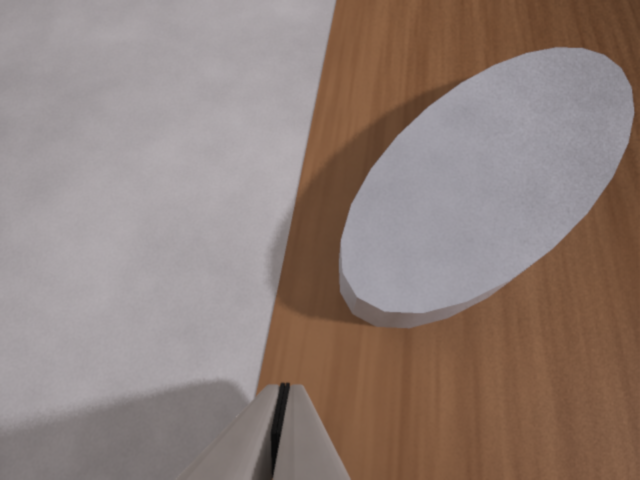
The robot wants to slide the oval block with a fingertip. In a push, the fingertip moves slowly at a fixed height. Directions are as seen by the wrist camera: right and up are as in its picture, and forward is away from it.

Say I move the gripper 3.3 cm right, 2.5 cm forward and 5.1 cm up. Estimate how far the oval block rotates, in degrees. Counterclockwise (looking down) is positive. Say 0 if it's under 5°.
-9

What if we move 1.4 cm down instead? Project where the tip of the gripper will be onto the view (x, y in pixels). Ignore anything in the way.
(285, 453)

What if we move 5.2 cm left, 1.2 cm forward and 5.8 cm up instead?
(113, 185)
